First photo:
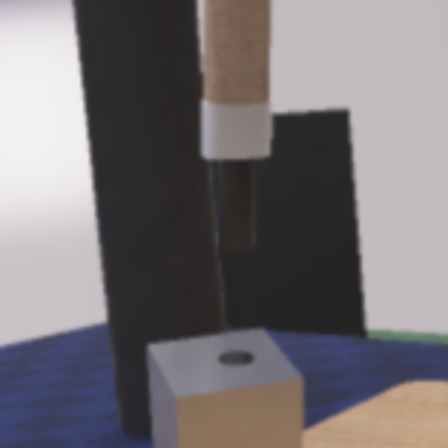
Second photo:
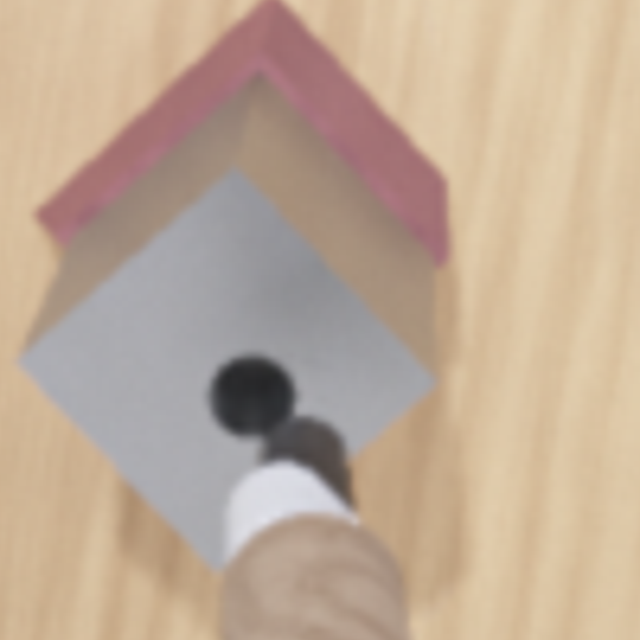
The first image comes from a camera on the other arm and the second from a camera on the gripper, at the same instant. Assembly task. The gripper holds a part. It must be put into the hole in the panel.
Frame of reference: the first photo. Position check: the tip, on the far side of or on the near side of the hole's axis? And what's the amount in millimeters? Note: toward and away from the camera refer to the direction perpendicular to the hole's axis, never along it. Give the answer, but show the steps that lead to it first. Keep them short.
The first photo: tip at [235, 247], hole at [236, 358]
The second photo: tip at [303, 458], hole at [252, 397]
Let g be the gap along the axis, d the offset away from the first photo's camera, and s the offset to the right in the first photo
s ≈ 0.4 mm
In the first photo it looks 20.3 mm out along the axis: 0.91 g + 0.42 d = 20.3
In the second photo it looks 4.3 mm across the axis (right is positive): 0.81 d + 0.58 s = 4.3
Solving: g = 20.0 mm, d = 5.0 mm
Answer: Far side, 5.0 mm
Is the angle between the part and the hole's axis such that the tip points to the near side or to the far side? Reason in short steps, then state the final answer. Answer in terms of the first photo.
If it were straight, the part would be seen about 71° from end-on
It's seen about 74° from end-on
Its tail end leans 74 - 71 = 3° to the far side, so its tip points to the near side
Answer: Near side
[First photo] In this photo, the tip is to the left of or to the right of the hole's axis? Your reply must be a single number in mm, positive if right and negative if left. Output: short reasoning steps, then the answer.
Tip at [235, 247], hole at [236, 358]
Gap along the axis ≈ 20.0 mm
Pushed straight in, it lands at [238, 347]
Its miss has a component of 2.4 px right
Scale that way ≈ 5.31 px/mm
Offset = 2.4 / 5.31 = 0.5 mm
Answer: 0.5
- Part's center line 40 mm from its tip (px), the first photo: [237, 19]
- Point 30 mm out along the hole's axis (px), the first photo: [232, 202]
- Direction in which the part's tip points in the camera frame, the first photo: [0.00, 0.94, 0.35]
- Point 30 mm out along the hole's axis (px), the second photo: [229, 530]
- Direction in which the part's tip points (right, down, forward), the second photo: [-0.06, -0.20, 0.98]
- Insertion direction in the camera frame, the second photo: [0.00, -0.19, 0.98]
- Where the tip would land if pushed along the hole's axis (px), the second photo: [312, 375]
